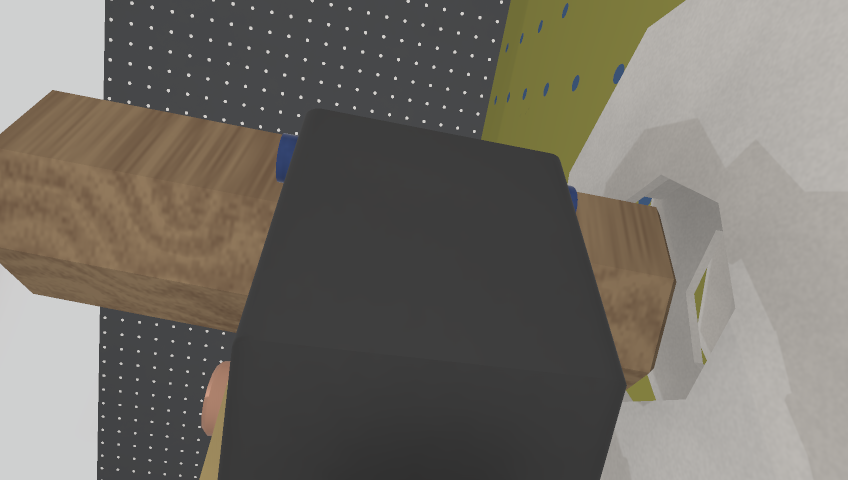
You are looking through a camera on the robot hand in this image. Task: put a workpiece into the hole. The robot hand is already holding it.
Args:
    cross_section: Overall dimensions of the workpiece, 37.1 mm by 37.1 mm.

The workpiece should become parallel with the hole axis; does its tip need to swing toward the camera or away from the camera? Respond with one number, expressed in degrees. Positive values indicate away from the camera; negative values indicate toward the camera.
6
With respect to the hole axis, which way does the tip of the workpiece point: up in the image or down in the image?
Down
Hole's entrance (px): (642, 288)
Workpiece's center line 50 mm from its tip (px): (370, 251)
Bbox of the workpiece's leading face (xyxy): [582, 211, 673, 393]
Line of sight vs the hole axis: 57°
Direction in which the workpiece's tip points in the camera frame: [0.98, 0.19, 0.00]
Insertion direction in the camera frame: [0.98, 0.16, 0.12]
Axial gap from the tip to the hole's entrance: 4.4 mm
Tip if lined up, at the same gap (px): (621, 284)
